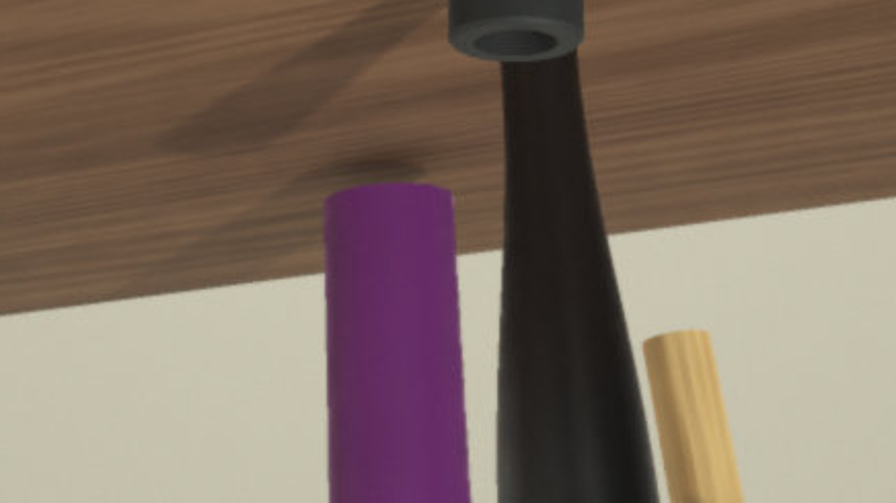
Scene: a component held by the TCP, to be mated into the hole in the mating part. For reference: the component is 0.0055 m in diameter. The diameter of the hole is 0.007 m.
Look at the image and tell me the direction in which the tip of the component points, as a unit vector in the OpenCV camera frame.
[-0.12, -0.85, 0.51]

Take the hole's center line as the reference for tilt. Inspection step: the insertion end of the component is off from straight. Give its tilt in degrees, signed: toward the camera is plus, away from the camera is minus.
-7°

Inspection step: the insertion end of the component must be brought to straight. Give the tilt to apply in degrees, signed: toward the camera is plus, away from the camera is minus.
7°

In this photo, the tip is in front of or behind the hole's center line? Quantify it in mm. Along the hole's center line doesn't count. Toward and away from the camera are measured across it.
8.6 mm behind

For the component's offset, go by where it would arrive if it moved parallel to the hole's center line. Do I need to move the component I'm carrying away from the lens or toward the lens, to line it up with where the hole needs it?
I need to move it toward the lens.

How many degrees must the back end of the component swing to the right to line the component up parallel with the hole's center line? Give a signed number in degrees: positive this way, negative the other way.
-7

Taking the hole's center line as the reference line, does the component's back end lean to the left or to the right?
right

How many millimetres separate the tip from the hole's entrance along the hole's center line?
22.5 mm

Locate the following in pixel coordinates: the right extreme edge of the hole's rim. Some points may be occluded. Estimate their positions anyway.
[558, 41]

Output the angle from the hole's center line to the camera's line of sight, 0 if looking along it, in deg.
72

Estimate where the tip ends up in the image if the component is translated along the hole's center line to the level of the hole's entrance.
[658, 68]

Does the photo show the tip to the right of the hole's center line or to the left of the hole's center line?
right

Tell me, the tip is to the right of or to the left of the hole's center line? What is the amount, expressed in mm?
11.9 mm right

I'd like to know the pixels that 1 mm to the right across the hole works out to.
12.2

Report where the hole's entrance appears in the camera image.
[516, 43]

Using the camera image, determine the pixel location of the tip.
[675, 339]

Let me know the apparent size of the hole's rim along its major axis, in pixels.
85

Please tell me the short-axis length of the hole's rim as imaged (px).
26
